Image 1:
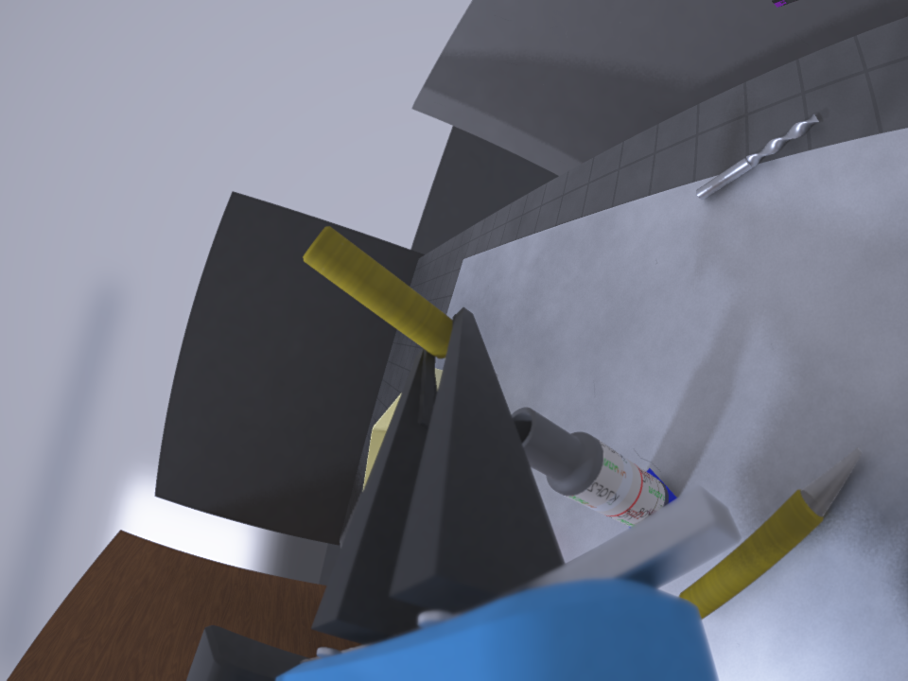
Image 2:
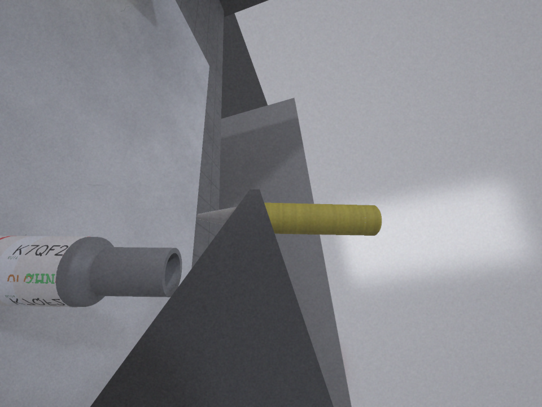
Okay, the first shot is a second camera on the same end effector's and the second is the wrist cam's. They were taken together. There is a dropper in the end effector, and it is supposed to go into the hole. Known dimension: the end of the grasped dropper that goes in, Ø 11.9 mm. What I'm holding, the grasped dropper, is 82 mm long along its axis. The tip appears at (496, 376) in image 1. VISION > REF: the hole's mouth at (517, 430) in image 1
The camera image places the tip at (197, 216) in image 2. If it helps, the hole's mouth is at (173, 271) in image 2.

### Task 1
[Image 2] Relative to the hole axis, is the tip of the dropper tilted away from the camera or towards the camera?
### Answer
Towards
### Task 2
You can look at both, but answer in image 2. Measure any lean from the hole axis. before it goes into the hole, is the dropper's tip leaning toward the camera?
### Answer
yes
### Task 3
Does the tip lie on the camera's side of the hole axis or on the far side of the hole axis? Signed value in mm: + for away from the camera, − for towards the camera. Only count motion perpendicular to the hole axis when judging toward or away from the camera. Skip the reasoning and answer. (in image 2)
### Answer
23.4
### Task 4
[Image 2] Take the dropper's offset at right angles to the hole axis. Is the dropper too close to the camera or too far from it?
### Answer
Too far
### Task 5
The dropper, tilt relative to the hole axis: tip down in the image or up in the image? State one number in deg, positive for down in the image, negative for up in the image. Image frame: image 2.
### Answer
-0.5
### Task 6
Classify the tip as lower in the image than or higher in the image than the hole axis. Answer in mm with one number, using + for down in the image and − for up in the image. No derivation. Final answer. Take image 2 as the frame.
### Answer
-21.7
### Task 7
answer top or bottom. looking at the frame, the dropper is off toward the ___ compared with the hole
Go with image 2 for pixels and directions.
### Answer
top
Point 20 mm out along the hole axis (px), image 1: (470, 402)
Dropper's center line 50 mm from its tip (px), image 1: (390, 298)
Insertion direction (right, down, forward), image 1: [0.77, 0.52, 0.38]
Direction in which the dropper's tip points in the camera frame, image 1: [0.75, 0.56, 0.36]
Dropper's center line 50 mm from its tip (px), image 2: (307, 218)
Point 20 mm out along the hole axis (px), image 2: (230, 272)
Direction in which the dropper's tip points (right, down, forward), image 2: [-1.00, -0.02, -0.02]
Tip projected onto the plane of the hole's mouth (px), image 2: (197, 216)
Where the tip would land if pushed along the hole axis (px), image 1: (496, 377)
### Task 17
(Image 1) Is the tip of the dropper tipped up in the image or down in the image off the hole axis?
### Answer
Down
